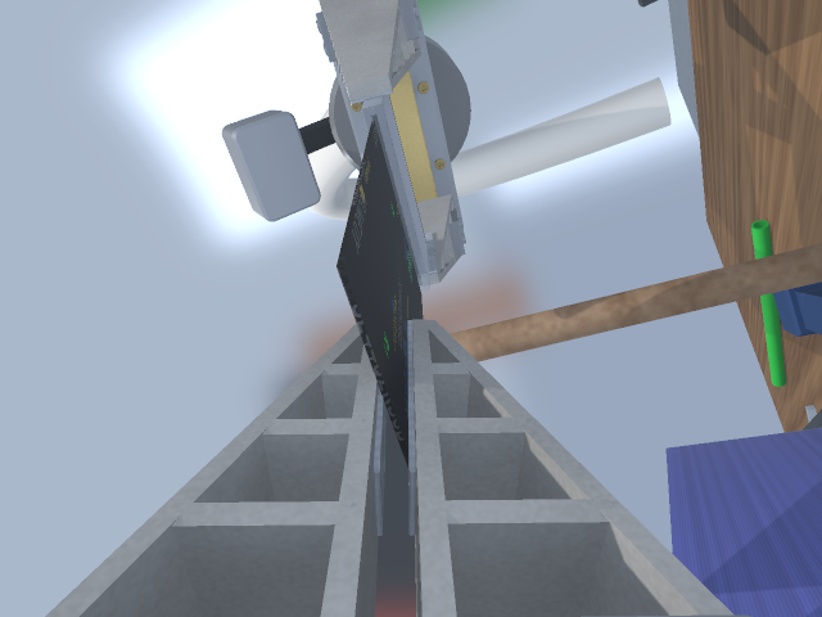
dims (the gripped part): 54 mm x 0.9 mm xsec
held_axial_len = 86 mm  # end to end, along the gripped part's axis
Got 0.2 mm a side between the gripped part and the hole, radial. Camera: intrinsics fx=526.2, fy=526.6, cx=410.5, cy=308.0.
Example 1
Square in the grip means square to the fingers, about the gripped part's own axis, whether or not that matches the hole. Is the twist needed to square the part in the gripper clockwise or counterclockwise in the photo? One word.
clockwise
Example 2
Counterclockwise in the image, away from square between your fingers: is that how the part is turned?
Yes
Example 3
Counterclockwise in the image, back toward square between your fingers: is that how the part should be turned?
No
